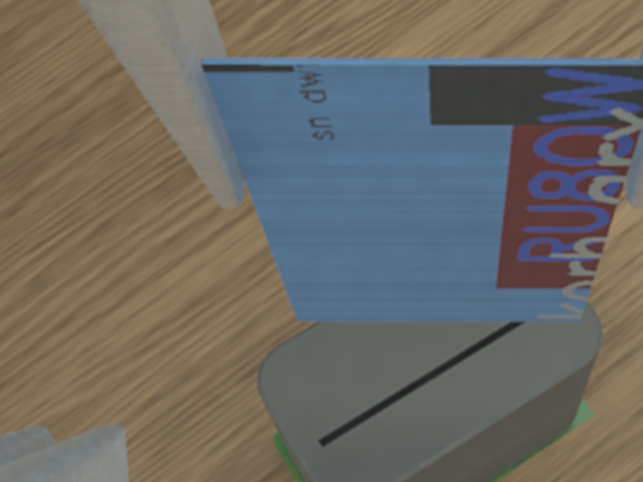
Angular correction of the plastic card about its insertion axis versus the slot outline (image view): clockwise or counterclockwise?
counterclockwise
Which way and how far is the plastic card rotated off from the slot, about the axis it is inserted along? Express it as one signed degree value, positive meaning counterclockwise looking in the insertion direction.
-33°
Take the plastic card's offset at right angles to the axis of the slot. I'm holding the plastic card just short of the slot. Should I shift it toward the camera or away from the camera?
I should shift it away from the camera.
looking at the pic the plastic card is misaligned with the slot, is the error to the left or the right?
to the right
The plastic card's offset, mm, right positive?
3.2 mm
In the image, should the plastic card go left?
Yes
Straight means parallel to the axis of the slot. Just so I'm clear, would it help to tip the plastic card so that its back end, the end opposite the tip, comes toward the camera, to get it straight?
No
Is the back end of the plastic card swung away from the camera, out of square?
No
